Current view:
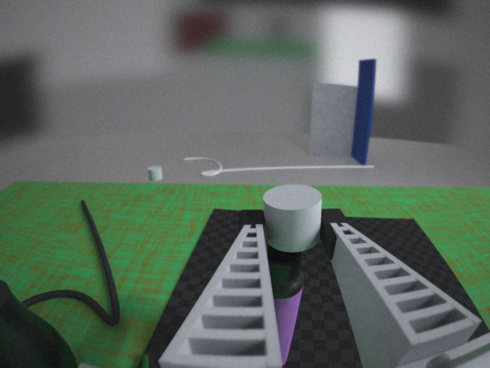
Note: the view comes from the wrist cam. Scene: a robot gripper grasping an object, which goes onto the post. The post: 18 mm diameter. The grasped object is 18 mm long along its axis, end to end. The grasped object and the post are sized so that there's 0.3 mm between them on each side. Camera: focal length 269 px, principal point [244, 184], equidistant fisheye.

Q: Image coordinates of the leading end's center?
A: [292, 236]
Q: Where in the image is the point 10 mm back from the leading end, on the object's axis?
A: [292, 214]
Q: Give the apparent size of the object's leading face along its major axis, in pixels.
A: 54
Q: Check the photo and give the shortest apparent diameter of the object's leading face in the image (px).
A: 30
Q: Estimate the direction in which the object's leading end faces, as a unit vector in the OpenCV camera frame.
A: [0.09, 0.92, 0.38]
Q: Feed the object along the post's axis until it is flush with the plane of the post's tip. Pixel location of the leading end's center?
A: [291, 250]
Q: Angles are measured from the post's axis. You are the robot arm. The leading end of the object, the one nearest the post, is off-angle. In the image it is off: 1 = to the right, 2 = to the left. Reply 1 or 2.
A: 1
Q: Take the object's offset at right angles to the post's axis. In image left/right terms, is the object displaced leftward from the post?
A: No
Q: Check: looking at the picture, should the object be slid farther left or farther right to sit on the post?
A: Farther left
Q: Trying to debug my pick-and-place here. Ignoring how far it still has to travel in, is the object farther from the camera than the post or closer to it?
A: Farther
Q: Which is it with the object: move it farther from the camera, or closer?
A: Move it closer to the camera, 1.5 mm.
